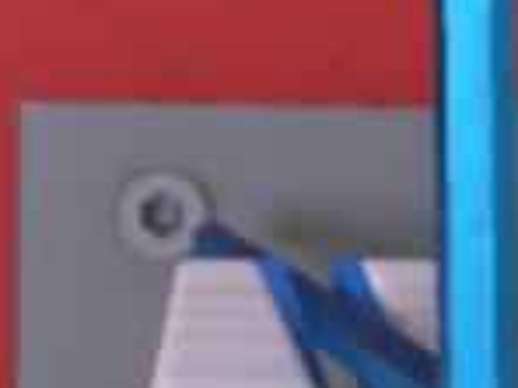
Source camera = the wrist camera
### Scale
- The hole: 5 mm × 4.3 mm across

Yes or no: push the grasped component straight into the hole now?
Yes. It's lined up and straight, so slide it straight in.

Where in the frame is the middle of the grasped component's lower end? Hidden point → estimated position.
(211, 241)

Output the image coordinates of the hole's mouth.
(163, 215)

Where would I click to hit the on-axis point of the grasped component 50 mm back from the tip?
(362, 343)

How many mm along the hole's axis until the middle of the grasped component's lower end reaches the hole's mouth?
Can't tell exactly from nearly end-on: about 22 to 42 mm. A side view would settle it.

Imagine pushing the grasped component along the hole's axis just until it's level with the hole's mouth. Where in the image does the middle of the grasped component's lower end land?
(163, 215)
